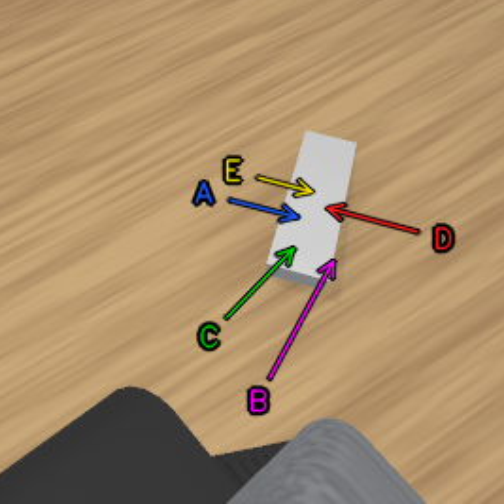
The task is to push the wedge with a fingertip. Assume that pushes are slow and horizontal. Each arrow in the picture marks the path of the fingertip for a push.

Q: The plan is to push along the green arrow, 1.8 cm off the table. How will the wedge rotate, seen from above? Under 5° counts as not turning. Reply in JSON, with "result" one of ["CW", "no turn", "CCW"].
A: {"result": "no turn"}
